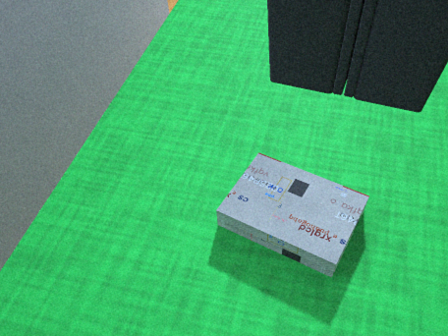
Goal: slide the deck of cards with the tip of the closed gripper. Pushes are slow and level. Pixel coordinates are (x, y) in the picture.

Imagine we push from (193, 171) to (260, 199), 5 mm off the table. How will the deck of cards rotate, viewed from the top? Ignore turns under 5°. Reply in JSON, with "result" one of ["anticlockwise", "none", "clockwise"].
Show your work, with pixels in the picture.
In the picture, it goes mostly right.
The center of mass is at (292, 210).
The push's line passes through the center of mass.
Pushing right, through the center of mass, slides it with almost no turn.
Answer: {"result": "none"}
